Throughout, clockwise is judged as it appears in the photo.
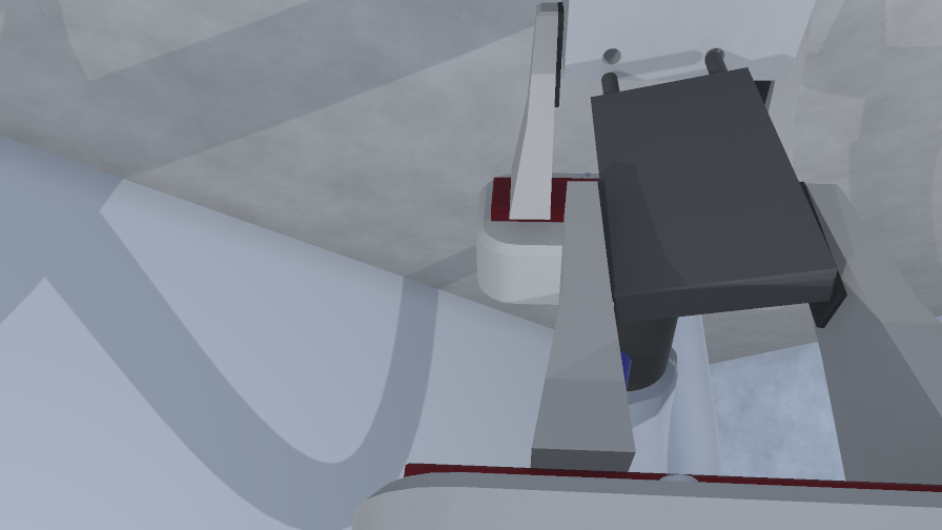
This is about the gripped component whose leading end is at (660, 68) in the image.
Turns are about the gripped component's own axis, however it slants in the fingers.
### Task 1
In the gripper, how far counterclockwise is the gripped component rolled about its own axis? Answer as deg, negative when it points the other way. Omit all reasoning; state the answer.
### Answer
13
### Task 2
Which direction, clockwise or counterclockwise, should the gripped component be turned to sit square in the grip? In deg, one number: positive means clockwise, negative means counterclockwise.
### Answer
13
